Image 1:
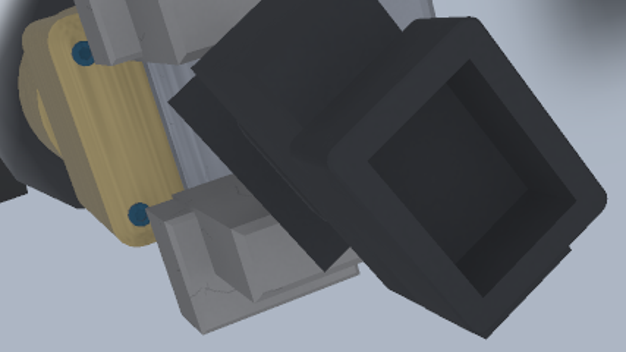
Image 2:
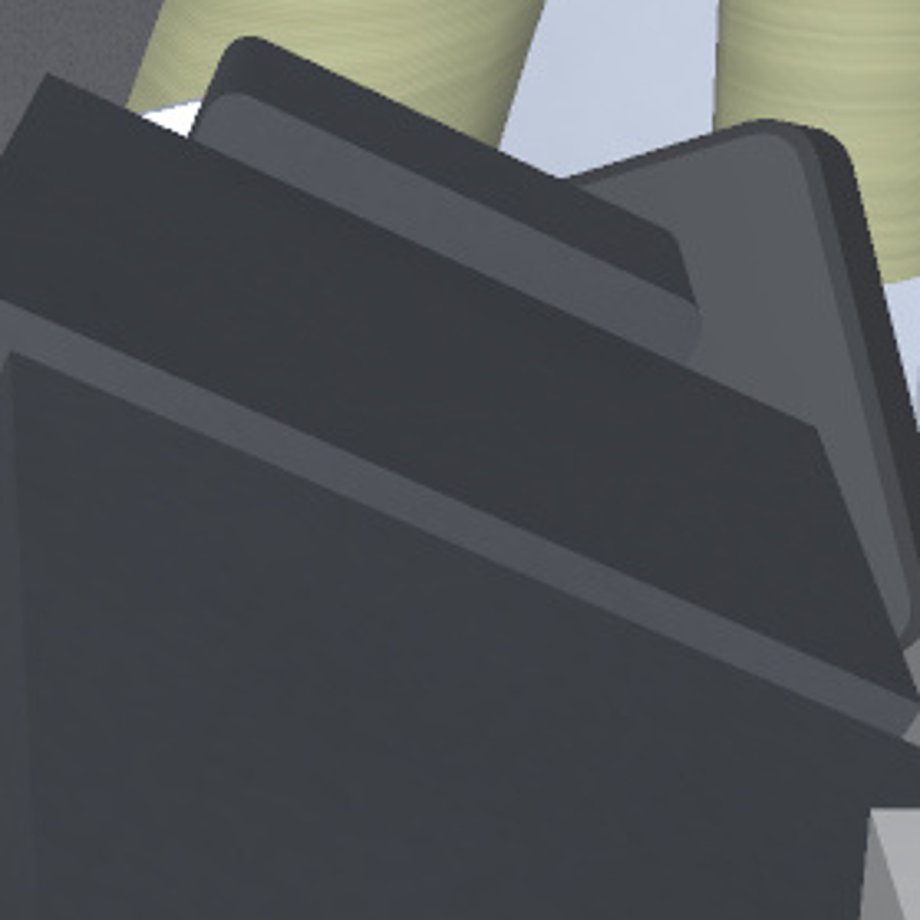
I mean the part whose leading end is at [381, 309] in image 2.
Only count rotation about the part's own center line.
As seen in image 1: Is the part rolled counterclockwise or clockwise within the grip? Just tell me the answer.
Counterclockwise
